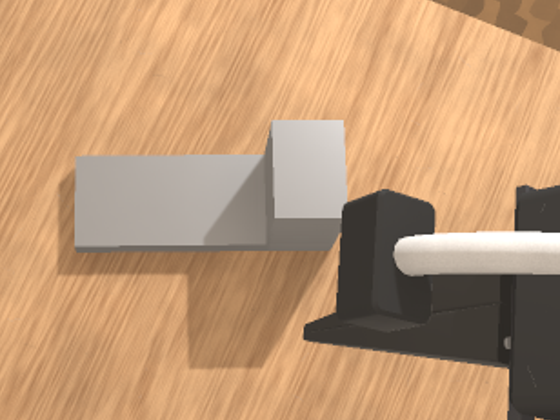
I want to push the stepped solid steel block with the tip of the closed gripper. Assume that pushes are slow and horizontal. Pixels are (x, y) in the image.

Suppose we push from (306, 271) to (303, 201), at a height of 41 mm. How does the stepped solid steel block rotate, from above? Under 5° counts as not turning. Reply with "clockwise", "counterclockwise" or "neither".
counterclockwise
